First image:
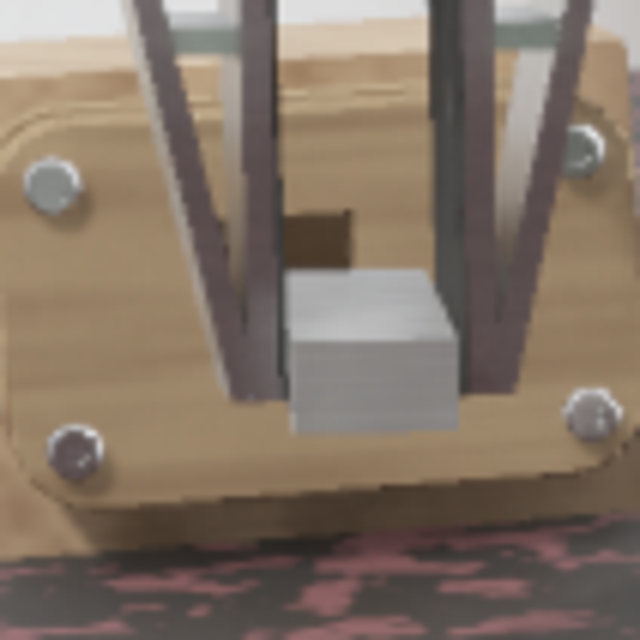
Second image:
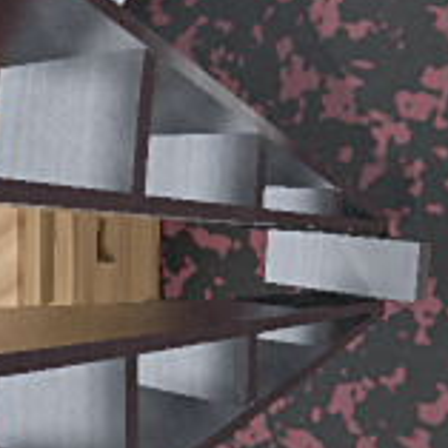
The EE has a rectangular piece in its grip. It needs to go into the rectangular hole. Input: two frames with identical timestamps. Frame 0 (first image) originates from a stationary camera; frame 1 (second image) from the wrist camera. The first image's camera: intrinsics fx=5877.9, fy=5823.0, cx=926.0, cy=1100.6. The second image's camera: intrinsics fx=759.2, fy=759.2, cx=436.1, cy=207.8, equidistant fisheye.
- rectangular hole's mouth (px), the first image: (286, 254)
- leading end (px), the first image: (349, 313)
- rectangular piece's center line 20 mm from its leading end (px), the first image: (363, 352)
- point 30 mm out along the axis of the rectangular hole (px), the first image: (318, 290)
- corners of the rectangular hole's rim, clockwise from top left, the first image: (213, 219), (352, 210), (358, 290), (219, 299)
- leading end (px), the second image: (274, 254)
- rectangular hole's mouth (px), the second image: (106, 240)
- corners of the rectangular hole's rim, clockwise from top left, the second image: (98, 217), (116, 217), (115, 262), (97, 263)
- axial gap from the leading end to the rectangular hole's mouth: 56.5 mm
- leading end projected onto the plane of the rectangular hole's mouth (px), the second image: (104, 240)
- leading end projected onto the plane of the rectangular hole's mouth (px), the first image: (285, 243)

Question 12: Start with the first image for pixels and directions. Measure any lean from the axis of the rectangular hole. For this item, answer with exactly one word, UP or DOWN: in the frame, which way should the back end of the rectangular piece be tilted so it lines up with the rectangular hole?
UP

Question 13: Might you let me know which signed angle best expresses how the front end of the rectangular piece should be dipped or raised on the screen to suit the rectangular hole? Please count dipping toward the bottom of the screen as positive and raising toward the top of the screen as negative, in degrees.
+2°

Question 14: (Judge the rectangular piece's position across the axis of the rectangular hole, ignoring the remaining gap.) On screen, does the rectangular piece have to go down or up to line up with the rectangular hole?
Down

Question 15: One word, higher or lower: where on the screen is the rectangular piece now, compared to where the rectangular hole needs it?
higher

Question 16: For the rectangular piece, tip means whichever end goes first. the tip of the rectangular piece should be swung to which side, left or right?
left

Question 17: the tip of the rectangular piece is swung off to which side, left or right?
right

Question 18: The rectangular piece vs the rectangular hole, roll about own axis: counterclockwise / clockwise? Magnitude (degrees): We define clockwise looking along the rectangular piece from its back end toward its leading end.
2° clockwise
